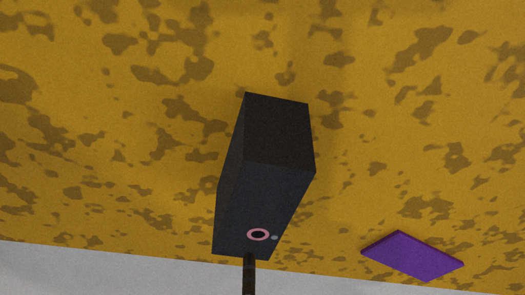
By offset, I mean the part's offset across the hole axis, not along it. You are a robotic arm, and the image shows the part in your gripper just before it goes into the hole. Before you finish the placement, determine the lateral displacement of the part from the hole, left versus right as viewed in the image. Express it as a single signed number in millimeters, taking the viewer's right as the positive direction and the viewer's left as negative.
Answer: -2.4 mm
